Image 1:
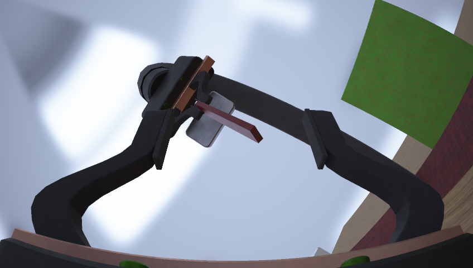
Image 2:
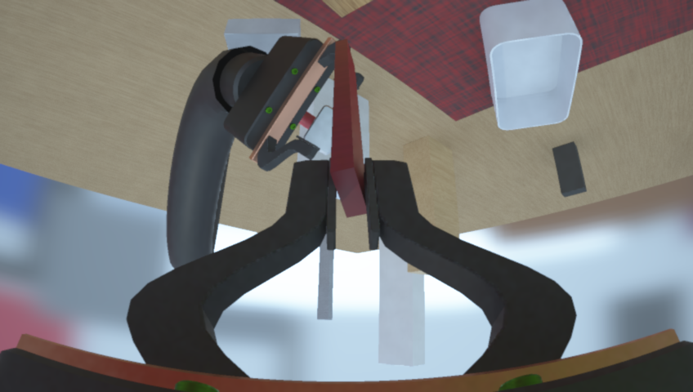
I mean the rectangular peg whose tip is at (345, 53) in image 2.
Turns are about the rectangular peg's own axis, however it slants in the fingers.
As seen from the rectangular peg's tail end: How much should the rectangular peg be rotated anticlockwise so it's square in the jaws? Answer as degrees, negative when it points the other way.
-15
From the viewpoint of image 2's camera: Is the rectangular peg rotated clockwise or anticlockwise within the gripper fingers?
Anticlockwise
